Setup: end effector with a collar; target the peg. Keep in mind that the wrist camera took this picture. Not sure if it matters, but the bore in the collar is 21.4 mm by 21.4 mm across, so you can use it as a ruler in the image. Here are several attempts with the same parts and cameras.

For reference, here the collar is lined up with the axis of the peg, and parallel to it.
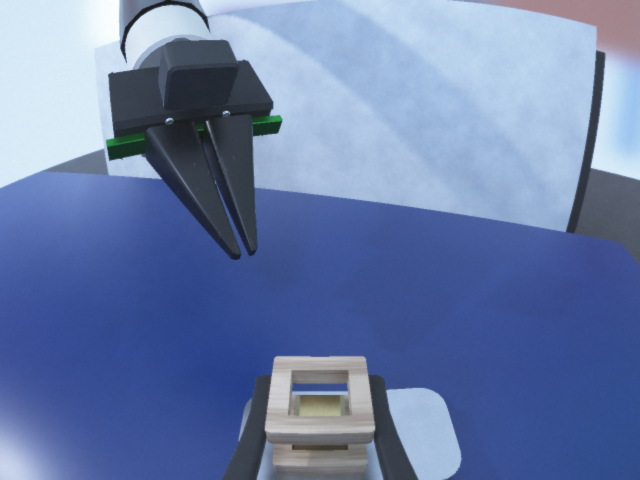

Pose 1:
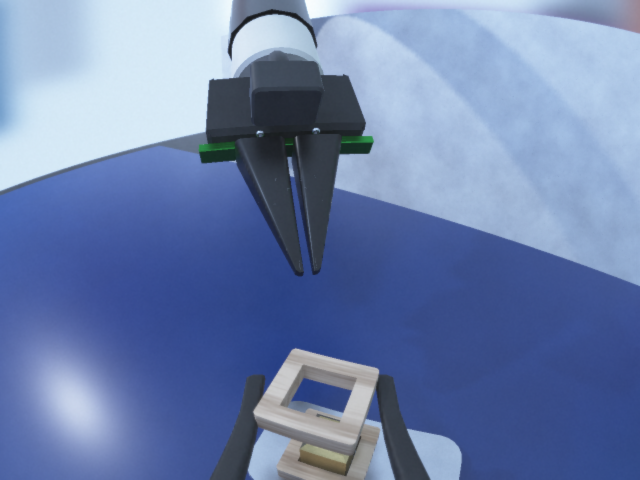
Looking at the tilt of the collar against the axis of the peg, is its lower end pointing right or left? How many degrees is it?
Left, 0.2°
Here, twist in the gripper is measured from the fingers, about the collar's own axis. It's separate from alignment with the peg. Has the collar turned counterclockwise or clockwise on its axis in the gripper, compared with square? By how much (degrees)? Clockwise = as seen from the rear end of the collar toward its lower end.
Clockwise, 20.0°
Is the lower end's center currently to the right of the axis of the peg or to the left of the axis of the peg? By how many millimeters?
Left, 4.5 mm
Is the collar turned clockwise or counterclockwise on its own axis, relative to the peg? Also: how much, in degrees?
Counterclockwise, 1.1°
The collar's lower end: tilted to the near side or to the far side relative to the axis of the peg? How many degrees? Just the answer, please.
Near side, 0.5°
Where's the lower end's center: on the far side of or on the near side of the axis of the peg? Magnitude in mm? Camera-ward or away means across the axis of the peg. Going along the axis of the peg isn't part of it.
Far side, 2.1 mm
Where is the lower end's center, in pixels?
x=319, y=404

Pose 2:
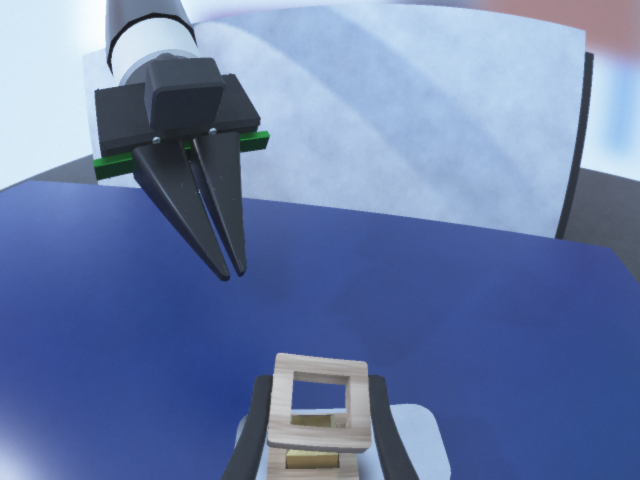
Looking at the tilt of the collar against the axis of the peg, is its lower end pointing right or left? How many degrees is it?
Left, 9.5°
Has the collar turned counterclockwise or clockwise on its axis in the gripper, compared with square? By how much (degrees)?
Clockwise, 1.3°
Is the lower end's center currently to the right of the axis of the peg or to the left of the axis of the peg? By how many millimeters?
Right, 2.7 mm
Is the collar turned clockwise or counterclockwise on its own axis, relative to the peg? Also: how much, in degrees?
Clockwise, 1.8°
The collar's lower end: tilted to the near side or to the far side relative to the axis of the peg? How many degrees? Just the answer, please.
Far side, 15.1°
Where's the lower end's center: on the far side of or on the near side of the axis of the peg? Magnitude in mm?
Far side, 4.8 mm
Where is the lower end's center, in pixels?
x=318, y=407

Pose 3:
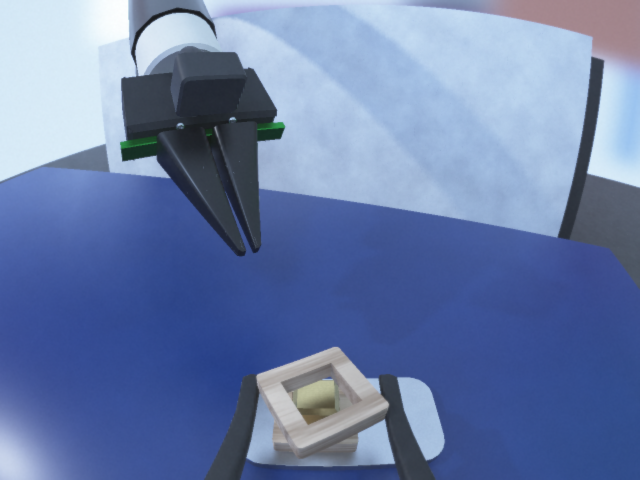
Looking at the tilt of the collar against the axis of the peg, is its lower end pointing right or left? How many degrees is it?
0.0°
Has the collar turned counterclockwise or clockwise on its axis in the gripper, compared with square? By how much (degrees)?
Counterclockwise, 29.3°
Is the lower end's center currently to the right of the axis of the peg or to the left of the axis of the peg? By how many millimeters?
Right, 1.7 mm
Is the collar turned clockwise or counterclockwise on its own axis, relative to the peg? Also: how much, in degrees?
Counterclockwise, 29.3°
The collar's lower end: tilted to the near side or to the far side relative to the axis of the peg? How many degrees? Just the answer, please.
0.0°
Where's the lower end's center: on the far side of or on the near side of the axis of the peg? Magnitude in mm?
Near side, 14.1 mm
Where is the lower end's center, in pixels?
x=320, y=404

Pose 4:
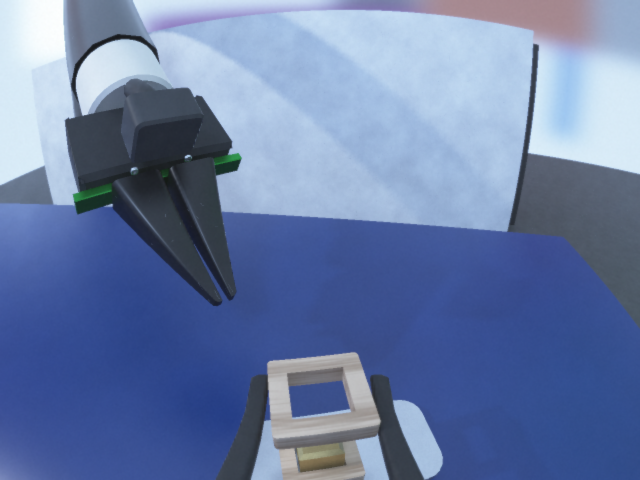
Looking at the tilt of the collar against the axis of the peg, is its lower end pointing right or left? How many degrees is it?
0.0°
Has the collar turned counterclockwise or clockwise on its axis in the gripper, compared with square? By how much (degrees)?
Counterclockwise, 8.8°
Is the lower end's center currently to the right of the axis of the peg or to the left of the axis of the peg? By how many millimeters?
Right, 0.6 mm
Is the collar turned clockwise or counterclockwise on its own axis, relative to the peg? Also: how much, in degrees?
Clockwise, 1.8°
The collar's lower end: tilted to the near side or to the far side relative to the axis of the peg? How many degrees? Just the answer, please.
0.0°
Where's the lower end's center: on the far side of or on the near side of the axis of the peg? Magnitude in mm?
Near side, 2.9 mm
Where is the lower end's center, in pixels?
x=319, y=404

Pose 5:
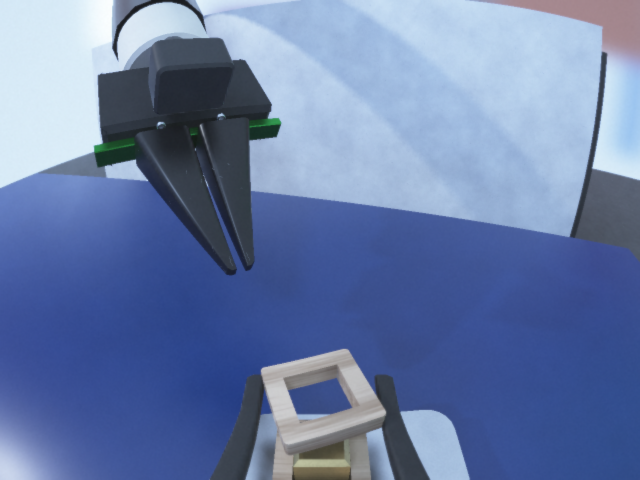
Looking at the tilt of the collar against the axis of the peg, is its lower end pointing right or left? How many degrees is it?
0.0°
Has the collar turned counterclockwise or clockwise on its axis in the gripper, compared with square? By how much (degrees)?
Counterclockwise, 19.3°
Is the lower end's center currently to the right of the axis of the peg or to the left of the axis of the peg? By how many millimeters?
Left, 0.7 mm
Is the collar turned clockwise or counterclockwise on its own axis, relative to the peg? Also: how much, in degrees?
Counterclockwise, 19.3°
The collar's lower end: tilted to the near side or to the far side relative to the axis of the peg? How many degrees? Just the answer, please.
0.0°
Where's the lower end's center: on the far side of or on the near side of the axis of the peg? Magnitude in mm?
Far side, 13.4 mm
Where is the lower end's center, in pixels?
x=320, y=404

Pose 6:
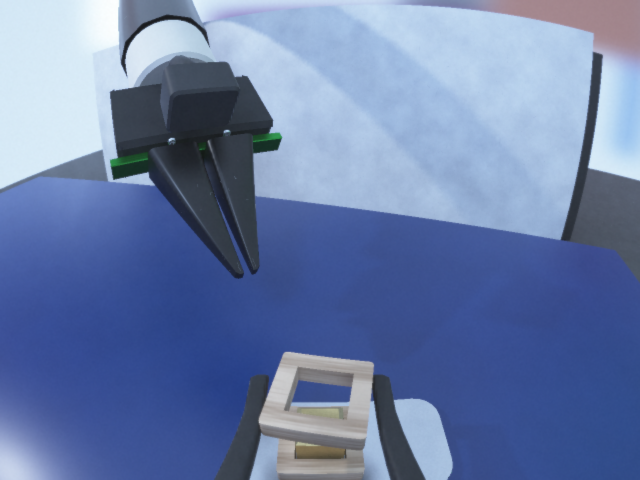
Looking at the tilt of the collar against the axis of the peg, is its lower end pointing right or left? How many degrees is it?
0.0°
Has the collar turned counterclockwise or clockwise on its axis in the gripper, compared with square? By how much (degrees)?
Clockwise, 10.3°
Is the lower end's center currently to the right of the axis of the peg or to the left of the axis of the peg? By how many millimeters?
Right, 0.1 mm
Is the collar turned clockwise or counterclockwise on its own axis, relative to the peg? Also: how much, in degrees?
Clockwise, 10.7°
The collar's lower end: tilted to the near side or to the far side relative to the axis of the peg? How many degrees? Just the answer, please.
0.0°
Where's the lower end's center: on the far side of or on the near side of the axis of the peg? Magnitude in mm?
Near side, 2.2 mm
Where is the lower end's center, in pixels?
x=320, y=404

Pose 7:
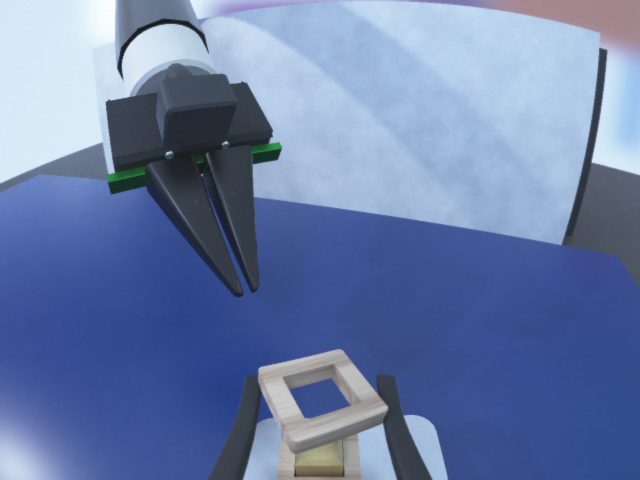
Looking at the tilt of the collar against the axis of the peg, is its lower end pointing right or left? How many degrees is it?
Left, 5.6°
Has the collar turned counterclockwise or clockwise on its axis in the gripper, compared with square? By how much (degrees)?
Counterclockwise, 25.6°
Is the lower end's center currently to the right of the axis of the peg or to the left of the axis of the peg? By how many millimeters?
Left, 0.1 mm
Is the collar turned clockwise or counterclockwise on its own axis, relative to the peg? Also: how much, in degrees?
Counterclockwise, 25.4°
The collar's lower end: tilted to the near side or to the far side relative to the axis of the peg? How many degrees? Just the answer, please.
Near side, 5.1°
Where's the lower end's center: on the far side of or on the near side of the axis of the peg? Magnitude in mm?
Far side, 2.9 mm
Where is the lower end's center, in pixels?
x=318, y=403
